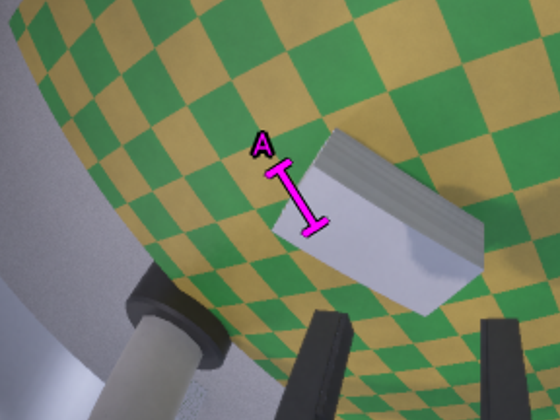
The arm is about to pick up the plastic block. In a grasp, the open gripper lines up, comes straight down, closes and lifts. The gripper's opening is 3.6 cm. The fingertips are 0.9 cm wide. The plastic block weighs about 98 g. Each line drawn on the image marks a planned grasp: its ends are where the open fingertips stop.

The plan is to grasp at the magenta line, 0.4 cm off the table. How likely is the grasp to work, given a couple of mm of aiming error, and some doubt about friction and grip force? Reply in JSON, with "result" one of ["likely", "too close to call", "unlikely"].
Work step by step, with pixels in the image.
Open fingertips: (278, 168) and (315, 227)
Way in: clear.
The fingers overlap it by 2.6 cm from their tips.
They only catch its edge, so the first finger pushes it aside.
Answer: {"result": "unlikely"}
